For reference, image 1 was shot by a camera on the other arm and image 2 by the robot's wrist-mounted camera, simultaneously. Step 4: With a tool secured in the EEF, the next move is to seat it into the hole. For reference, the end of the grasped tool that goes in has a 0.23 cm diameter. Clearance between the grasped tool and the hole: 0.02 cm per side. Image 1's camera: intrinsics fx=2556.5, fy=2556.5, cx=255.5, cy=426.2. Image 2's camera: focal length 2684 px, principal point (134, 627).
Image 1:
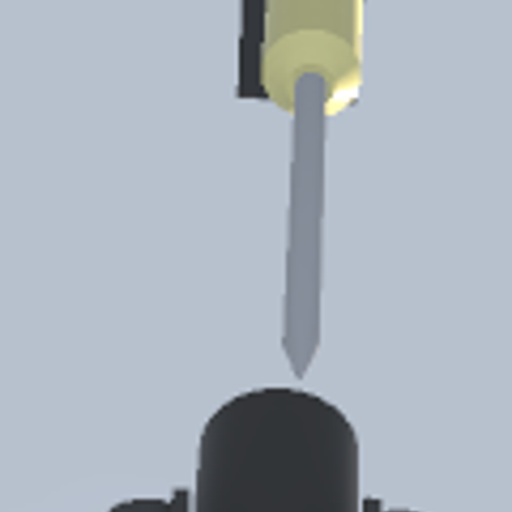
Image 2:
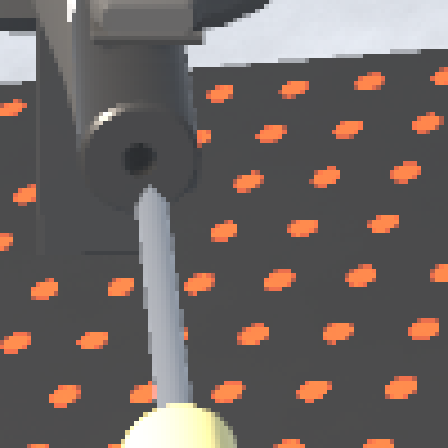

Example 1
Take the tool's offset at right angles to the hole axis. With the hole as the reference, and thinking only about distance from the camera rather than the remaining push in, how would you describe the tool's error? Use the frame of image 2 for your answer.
Closer to the camera than the target
